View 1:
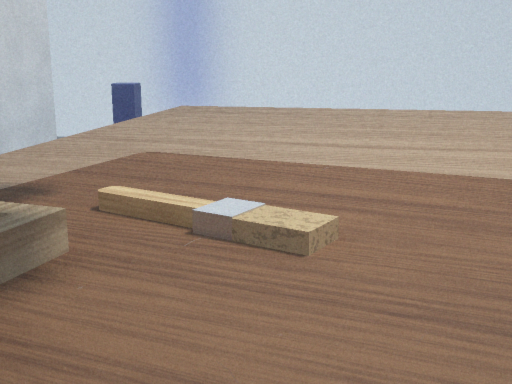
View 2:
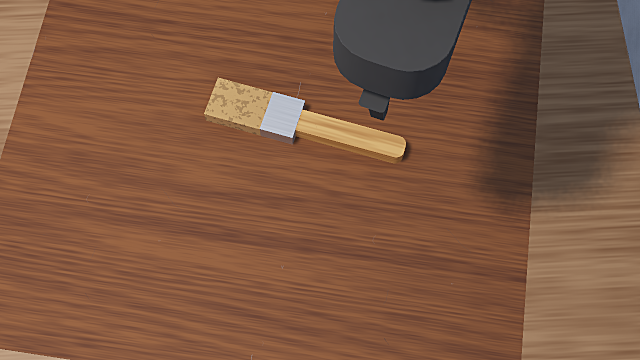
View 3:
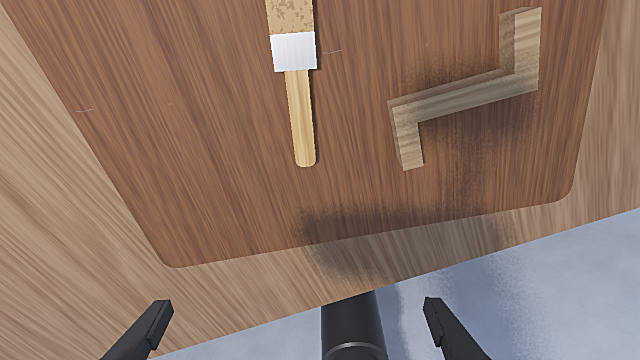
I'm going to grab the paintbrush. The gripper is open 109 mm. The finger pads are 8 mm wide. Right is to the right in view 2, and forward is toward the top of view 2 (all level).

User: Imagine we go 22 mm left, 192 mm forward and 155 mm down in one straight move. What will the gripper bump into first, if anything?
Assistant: Nothing
